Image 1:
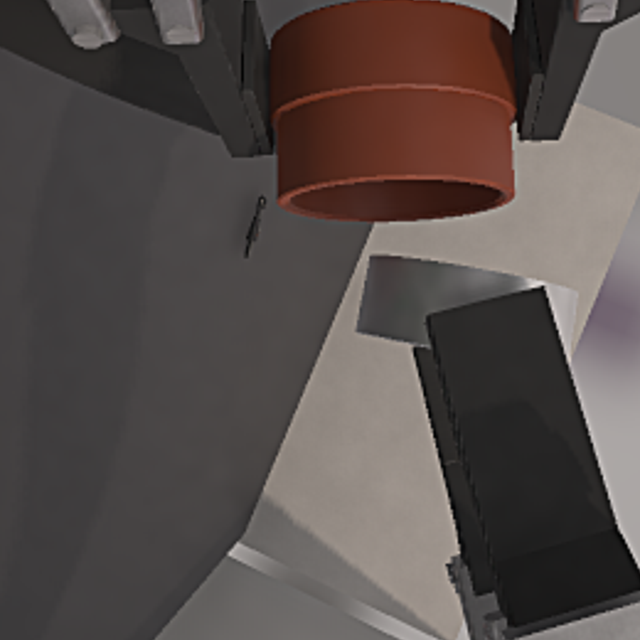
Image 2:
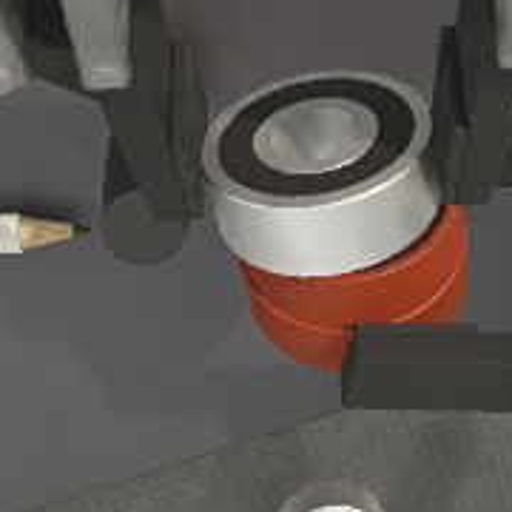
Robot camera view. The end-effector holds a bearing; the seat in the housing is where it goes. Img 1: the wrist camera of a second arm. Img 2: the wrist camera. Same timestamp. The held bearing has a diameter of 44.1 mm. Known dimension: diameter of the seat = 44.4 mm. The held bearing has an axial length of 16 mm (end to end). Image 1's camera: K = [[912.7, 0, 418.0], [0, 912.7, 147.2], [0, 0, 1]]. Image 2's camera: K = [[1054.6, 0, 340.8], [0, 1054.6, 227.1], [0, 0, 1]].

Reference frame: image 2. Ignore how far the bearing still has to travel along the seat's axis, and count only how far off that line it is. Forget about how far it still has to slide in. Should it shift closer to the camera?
No
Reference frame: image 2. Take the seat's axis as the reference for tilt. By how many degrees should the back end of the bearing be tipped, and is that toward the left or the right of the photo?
3°, toward the right.
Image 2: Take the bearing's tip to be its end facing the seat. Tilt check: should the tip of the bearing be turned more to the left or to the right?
left
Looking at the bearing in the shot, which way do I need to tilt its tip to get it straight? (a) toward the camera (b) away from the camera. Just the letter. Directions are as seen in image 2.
b
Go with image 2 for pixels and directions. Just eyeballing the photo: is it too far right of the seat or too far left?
It's too far left.
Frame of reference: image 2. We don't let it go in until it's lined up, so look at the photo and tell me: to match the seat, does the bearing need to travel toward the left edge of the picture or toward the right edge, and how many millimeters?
Toward the right edge, 4 mm
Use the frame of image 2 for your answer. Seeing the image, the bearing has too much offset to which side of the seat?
The left
